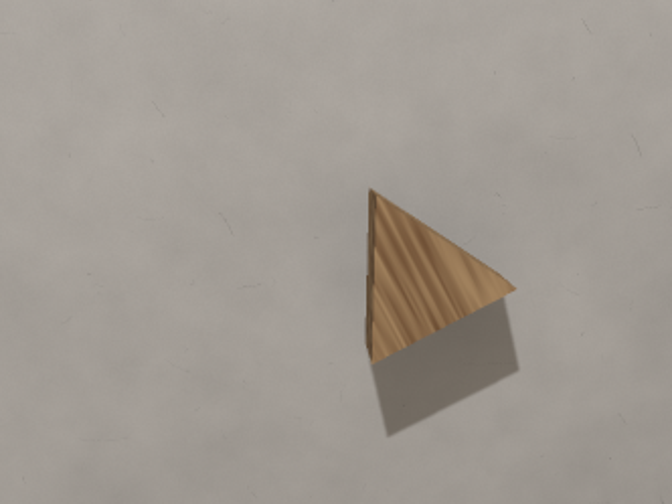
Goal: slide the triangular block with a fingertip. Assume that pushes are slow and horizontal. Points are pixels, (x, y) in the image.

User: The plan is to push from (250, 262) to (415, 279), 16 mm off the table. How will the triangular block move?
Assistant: It slides along with almost no turn.
